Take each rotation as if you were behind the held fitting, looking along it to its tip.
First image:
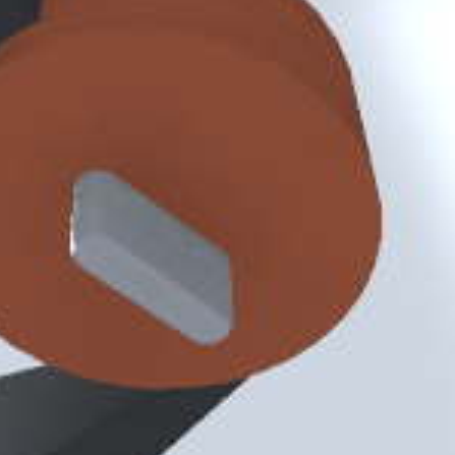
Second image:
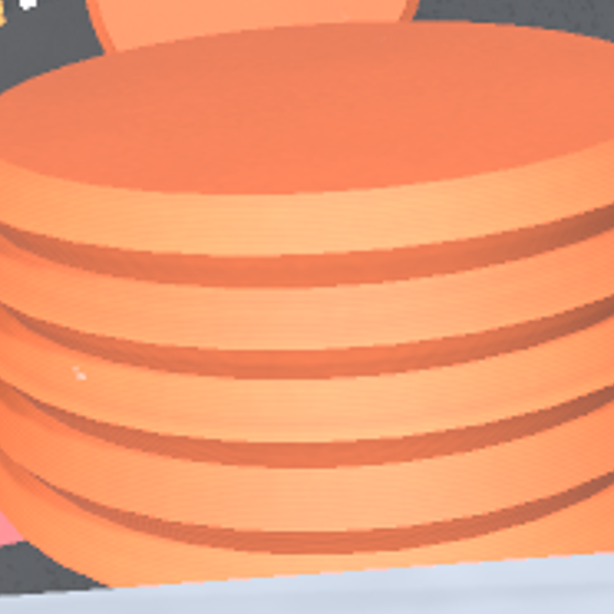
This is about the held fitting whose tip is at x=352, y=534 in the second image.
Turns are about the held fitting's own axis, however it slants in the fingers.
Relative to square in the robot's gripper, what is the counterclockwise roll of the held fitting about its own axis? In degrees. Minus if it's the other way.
-14

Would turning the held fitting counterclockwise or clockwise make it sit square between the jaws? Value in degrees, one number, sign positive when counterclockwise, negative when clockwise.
+14

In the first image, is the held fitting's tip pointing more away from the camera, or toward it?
Toward
